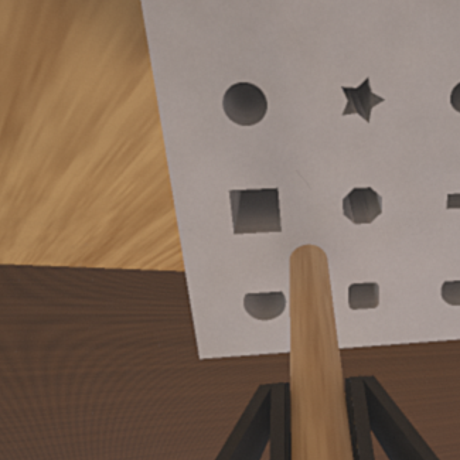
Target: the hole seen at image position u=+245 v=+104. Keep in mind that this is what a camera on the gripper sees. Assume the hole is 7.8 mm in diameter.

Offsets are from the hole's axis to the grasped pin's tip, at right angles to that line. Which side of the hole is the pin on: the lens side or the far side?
the far side

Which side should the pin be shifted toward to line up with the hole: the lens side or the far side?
the lens side

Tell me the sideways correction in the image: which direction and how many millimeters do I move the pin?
Left, 12.4 mm
